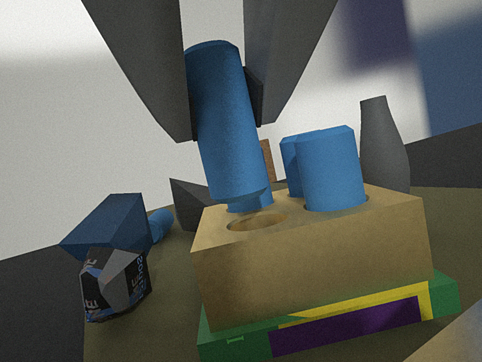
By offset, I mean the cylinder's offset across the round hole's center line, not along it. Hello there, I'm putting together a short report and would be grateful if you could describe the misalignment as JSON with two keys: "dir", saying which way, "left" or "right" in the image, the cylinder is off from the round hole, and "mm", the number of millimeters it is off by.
{"dir": "left", "mm": 3.5}
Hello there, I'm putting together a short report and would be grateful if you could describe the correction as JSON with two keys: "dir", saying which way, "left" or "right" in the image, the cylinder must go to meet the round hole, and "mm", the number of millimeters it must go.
{"dir": "right", "mm": 3.5}
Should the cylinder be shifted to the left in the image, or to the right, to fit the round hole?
It should be shifted to the right.
